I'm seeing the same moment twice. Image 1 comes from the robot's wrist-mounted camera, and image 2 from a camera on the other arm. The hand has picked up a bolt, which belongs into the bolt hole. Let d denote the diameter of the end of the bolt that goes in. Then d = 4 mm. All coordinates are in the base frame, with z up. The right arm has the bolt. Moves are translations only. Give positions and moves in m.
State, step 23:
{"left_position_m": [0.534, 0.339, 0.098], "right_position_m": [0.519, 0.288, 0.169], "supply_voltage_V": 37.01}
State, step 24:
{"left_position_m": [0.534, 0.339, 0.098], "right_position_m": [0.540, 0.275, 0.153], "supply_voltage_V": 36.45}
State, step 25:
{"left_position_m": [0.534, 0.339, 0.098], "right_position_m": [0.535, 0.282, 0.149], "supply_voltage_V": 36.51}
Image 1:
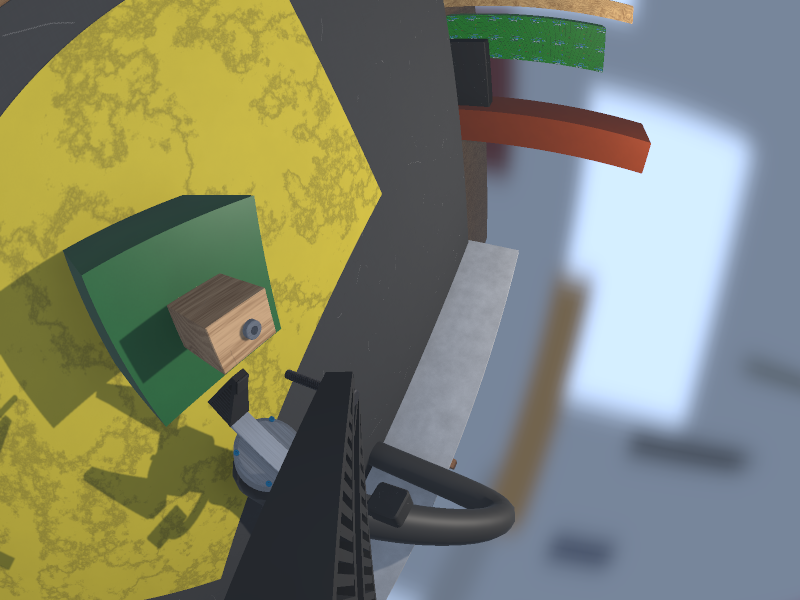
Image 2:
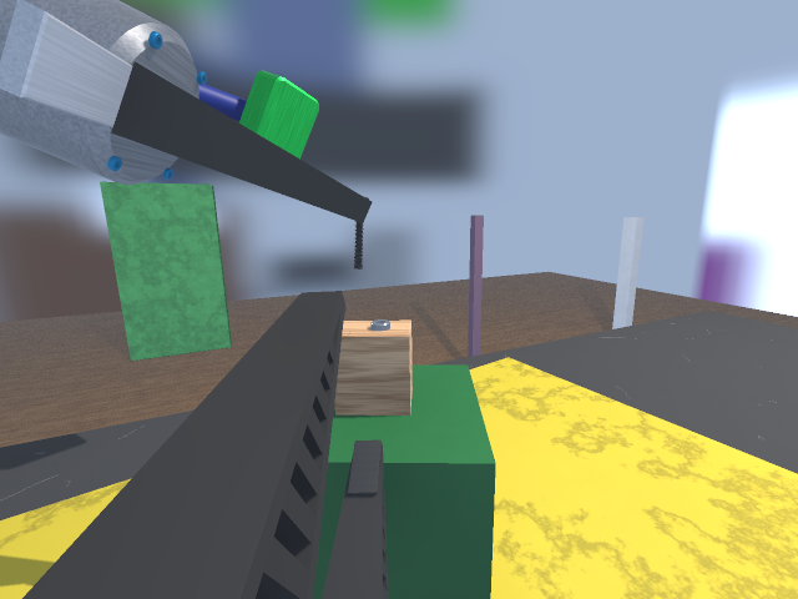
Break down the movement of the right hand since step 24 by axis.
[-0.005, 0.007, -0.004]
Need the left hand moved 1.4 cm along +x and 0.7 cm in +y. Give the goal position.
[0.548, 0.346, 0.098]
